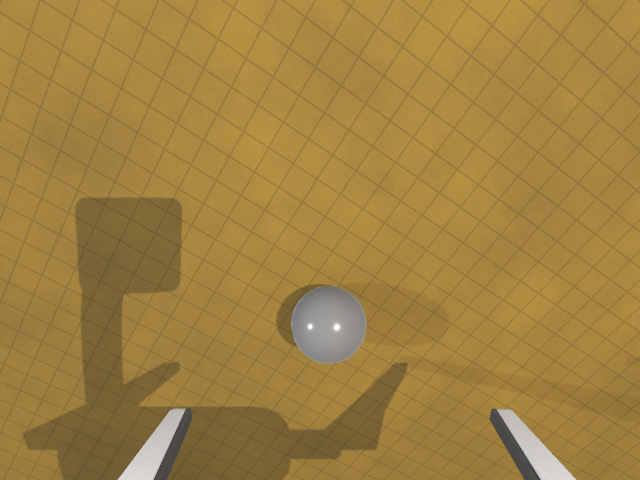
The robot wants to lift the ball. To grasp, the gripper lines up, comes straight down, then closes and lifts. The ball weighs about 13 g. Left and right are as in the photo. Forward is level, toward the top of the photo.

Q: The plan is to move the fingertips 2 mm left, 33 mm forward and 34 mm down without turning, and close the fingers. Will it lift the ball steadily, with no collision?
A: No.
